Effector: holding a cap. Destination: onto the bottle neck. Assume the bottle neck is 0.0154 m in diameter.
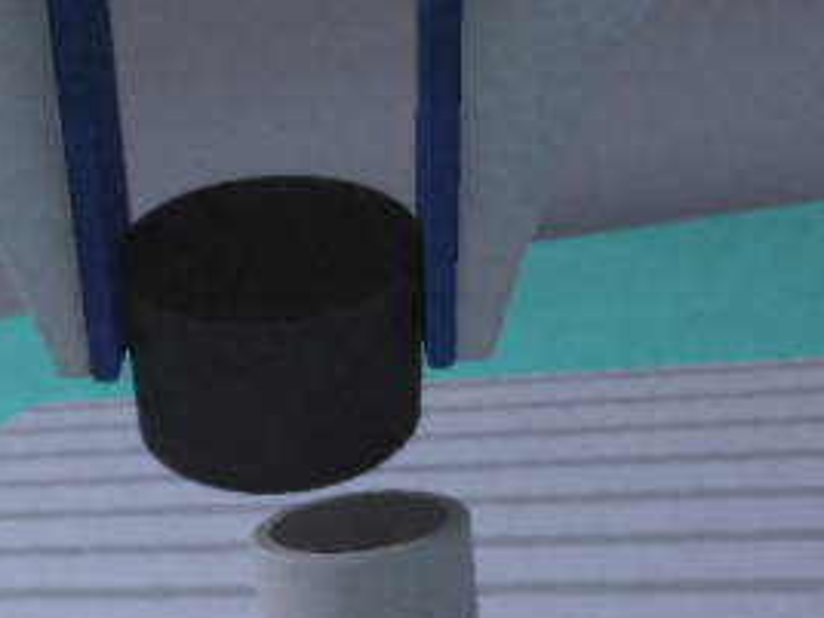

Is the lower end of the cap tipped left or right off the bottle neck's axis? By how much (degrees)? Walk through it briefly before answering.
Lower end at (279, 413)
10 mm back along its center line: (271, 285)
If it were straight, that would be at (261, 269)
The difference has a component of 8.8 px right
At about 14.85 px/mm, that's 8.8 / 14.85 = 0.6 mm
Its rear end leans asin(0.6 / 10) = 3° that way, so its lower end points left
=> left, 3°
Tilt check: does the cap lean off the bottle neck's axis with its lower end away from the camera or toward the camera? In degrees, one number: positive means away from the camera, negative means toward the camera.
20
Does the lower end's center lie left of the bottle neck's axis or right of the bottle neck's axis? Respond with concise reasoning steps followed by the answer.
Lower end at (279, 413), bottle neck at (358, 522)
Gap along the axis ≈ 7.0 mm
Pushed straight on, it lands at (291, 508)
Its miss has a component of 64.9 px left
Scale that way ≈ 14.08 px/mm
Offset = 64.9 / 14.08 = 4.6 mm
=> left
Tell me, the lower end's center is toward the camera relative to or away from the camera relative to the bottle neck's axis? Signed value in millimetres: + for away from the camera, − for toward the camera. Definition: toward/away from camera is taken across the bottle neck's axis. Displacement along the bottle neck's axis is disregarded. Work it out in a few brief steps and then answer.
Lower end at (279, 413), bottle neck at (358, 522)
Gap along the axis ≈ 7.0 mm
Pushed straight on, it lands at (291, 508)
Its miss has a component of 22.1 px away from the camera
Scale that way ≈ 4.19 px/mm
Offset = 22.1 / 4.19 = 5.3 mm
=> 5.3
